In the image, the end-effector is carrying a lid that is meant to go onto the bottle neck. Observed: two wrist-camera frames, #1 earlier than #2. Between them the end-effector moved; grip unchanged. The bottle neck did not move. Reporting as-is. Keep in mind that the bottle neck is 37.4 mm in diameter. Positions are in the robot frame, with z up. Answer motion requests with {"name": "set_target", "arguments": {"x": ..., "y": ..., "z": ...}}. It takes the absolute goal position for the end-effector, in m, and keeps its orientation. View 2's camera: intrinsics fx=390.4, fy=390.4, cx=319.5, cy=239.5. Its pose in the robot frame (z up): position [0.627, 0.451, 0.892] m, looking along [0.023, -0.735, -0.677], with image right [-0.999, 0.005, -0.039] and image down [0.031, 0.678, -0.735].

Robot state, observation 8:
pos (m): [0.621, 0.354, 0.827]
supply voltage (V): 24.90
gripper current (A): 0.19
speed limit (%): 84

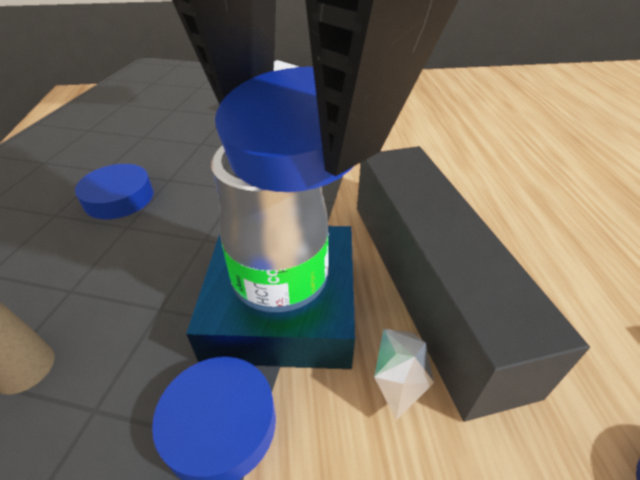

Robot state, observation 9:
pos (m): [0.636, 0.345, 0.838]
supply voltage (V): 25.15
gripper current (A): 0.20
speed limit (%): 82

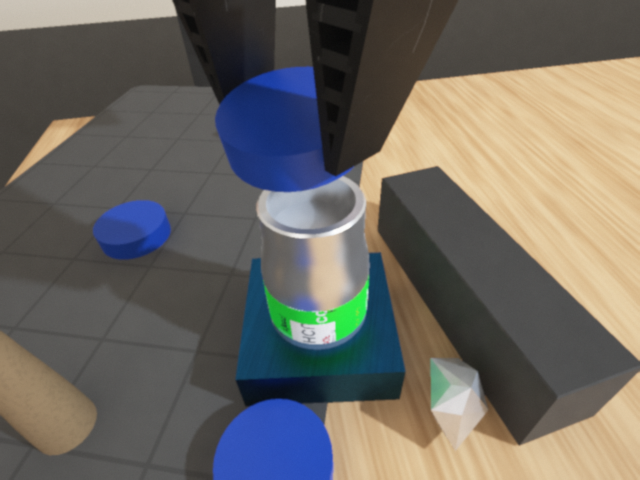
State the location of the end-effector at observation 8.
[0.621, 0.354, 0.827]
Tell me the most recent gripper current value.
0.20 A
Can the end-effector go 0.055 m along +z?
{"name": "set_target", "arguments": {"x": 0.636, "y": 0.345, "z": 0.893}}
